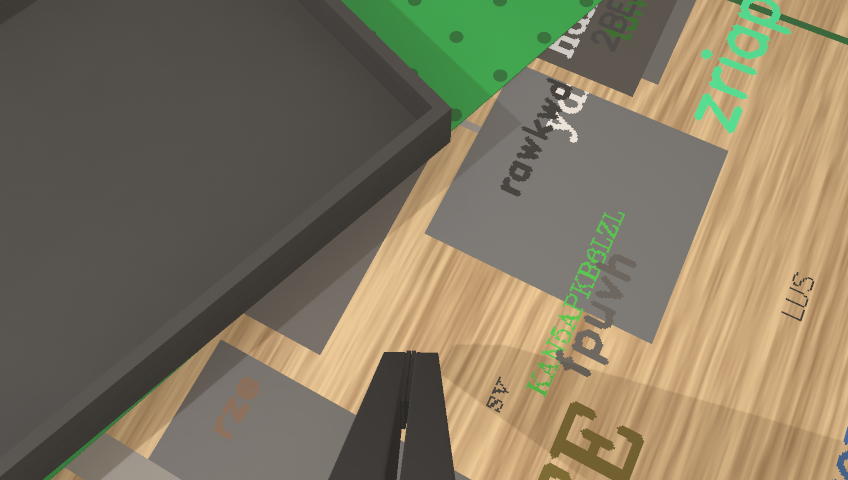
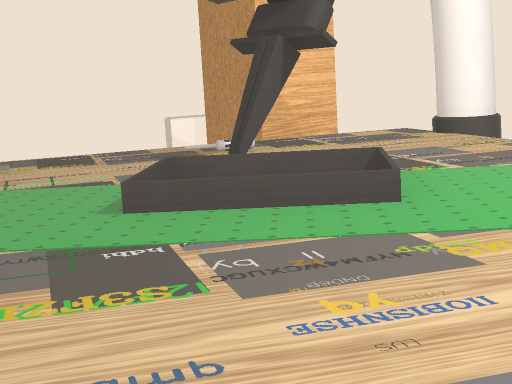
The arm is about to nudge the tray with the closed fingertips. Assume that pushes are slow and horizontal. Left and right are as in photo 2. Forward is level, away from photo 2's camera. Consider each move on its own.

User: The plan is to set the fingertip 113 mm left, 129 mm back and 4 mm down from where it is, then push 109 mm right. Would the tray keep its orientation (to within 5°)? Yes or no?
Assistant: Yes

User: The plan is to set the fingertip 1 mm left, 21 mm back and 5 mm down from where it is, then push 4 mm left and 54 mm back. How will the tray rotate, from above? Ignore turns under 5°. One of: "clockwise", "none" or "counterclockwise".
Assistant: counterclockwise

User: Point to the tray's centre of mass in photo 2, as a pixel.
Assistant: [267, 183]

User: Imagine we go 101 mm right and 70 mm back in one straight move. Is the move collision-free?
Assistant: No

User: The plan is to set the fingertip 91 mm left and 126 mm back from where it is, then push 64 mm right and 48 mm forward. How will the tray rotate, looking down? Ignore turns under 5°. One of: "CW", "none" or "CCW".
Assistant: CW

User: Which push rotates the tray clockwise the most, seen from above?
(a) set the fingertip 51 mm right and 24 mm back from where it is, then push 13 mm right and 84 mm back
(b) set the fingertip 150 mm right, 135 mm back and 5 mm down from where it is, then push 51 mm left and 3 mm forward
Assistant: (a)

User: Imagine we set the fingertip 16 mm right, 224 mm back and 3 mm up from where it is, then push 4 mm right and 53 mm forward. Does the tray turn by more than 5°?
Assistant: No.

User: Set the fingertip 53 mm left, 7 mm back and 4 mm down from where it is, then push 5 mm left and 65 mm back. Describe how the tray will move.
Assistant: It slides, and turns counterclockwise by about 10° (seen from above).

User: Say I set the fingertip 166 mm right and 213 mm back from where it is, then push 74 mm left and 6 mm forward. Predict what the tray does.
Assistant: It slides, and turns clockwise by about 10° (seen from above).

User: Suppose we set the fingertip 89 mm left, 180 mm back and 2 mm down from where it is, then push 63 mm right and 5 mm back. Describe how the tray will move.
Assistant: It slides, and turns counterclockwise by about 15° (seen from above).

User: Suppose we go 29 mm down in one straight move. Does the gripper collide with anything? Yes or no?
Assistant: Yes

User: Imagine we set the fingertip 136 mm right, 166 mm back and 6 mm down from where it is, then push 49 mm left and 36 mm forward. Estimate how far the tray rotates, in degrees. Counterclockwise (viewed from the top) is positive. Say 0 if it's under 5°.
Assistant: 9

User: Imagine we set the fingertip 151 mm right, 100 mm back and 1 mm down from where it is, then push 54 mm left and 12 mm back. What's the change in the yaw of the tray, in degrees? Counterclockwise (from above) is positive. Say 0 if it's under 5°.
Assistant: 0

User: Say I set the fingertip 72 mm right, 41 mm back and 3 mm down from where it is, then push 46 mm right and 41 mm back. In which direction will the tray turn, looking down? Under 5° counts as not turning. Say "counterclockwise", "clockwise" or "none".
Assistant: clockwise
